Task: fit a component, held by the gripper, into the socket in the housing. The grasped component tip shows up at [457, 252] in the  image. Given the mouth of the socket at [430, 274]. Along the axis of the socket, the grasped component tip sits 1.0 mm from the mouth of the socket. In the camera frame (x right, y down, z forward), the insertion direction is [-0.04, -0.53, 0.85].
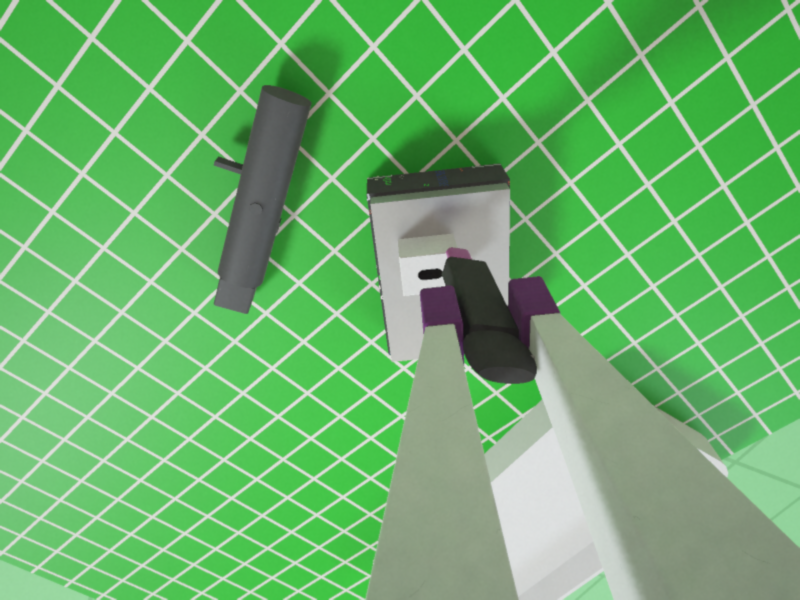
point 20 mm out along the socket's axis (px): [435, 306]
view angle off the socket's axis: 29.7 degrees
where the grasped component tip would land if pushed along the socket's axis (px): [456, 251]

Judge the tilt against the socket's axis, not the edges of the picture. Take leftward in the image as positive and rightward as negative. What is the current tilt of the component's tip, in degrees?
3.3°

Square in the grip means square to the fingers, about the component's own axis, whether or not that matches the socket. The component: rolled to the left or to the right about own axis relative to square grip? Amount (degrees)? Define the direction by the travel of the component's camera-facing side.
right, 17.4 degrees

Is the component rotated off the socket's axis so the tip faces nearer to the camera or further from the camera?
nearer

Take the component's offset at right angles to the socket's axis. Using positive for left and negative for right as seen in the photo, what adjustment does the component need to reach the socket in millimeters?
+10.2 mm

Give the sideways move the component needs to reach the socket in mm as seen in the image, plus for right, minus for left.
-10.2 mm

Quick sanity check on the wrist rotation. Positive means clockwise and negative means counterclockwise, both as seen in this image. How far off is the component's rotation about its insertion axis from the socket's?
17.3°

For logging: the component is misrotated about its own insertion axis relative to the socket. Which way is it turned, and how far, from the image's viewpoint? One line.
clockwise 17.3 degrees

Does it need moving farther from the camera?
Yes.

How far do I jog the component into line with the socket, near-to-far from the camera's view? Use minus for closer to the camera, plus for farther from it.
+6.2 mm
